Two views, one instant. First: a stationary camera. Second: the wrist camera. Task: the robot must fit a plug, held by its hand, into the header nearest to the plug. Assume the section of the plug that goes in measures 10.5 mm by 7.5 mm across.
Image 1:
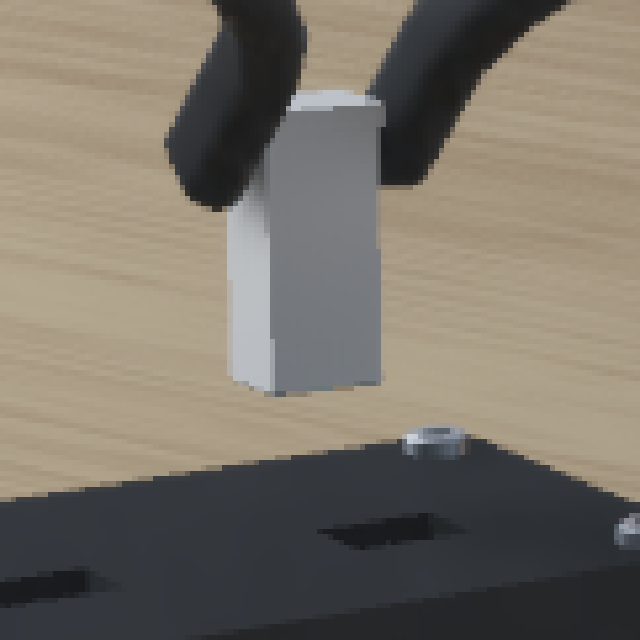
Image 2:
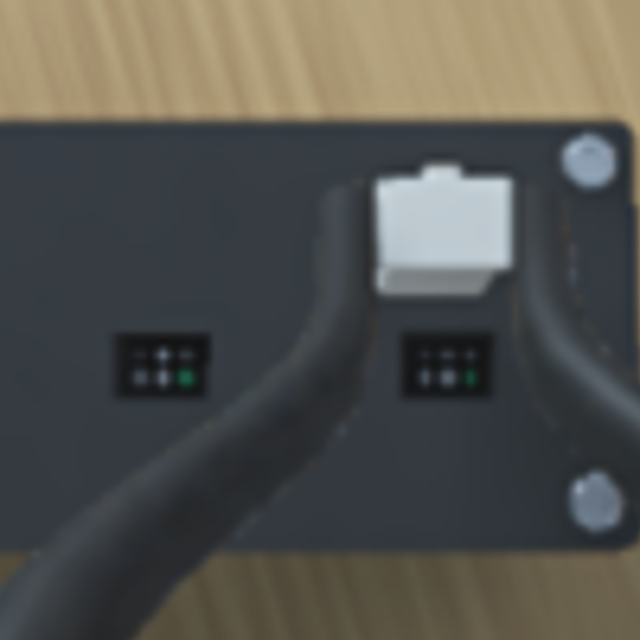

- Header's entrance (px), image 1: (394,531)
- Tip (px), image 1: (307,383)
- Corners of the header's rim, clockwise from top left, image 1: (316,530), (429,512), (473,531), (359,550)
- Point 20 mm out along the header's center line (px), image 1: (384,303)
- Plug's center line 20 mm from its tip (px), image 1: (301,154)
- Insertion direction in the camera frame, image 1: [-0.02, 0.95, 0.31]
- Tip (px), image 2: (428,260)
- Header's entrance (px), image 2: (447,365)
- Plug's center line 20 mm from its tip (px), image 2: (441,230)
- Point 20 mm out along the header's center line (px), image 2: (455,352)
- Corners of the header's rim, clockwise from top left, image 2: (399,330), (495,330), (496,400), (399,400)
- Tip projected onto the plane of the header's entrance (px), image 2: (426,273)
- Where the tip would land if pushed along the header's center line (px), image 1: (312,509)
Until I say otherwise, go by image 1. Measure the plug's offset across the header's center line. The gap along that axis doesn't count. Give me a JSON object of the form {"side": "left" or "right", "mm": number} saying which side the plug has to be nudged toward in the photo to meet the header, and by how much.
{"side": "right", "mm": 6.8}
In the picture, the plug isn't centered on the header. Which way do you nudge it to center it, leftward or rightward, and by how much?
Rightward, 6.8 mm
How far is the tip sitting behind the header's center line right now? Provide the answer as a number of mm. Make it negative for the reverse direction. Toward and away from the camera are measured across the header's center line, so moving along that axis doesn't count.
8.2
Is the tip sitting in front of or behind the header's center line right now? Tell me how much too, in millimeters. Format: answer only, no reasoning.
Behind, 8.2 mm
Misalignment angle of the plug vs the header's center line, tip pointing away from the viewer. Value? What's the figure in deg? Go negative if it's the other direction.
-2
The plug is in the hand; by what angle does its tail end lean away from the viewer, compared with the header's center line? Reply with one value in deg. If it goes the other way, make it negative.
2
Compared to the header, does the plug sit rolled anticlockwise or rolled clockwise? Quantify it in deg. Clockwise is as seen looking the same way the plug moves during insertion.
Anticlockwise, 1°
